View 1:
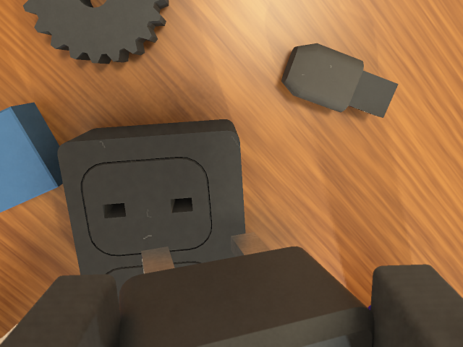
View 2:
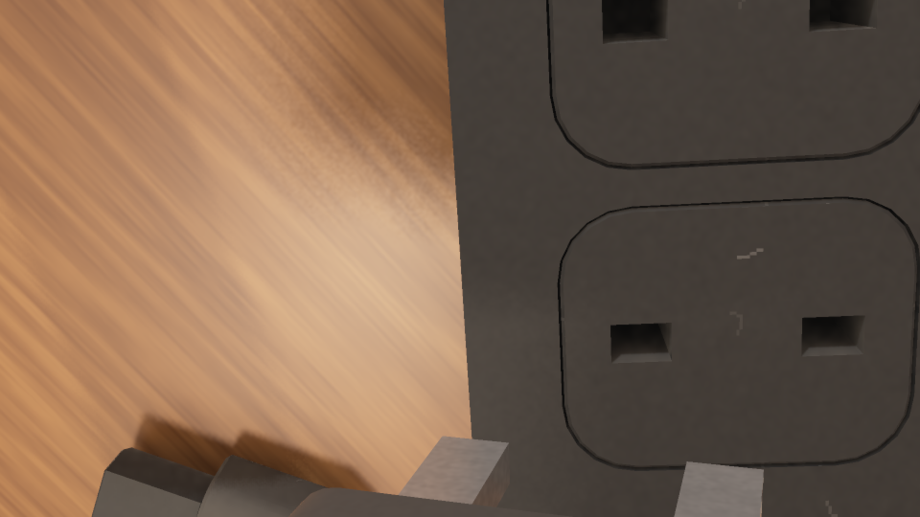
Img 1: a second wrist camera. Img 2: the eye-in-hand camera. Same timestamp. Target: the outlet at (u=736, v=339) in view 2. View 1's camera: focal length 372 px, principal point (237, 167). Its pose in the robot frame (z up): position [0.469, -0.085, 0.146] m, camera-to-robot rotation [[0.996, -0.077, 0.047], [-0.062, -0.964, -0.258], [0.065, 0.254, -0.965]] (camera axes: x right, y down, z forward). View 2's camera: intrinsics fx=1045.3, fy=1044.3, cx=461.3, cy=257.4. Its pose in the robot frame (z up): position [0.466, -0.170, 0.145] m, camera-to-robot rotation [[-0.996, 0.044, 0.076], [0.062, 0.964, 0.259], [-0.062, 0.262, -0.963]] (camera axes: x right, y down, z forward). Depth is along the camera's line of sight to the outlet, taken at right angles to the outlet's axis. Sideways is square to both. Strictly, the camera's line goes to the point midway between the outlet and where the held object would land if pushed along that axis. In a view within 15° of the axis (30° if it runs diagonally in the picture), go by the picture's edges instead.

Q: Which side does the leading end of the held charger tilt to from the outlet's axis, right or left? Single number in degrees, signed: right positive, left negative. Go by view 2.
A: 13
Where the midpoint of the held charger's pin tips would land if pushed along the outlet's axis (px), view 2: (579, 346)
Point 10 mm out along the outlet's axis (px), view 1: (142, 219)
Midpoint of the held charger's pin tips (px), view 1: (200, 247)
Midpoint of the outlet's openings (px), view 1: (148, 207)

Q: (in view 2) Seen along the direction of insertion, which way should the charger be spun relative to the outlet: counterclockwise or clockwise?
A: It should be spun counterclockwise.
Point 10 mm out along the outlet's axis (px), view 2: (754, 371)
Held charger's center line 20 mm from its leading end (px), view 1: (221, 290)

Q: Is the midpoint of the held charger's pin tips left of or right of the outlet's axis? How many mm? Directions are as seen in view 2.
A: 17 mm left

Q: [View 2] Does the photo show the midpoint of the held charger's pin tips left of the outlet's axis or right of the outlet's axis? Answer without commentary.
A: Left
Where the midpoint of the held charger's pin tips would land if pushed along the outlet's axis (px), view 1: (203, 203)
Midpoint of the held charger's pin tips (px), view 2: (596, 470)
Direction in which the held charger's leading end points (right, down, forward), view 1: [-0.30, -0.23, 0.93]

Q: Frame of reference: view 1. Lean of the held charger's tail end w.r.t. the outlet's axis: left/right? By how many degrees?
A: 13 deg right

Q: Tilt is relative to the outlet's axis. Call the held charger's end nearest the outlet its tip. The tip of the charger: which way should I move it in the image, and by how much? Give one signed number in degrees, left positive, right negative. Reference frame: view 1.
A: -13°
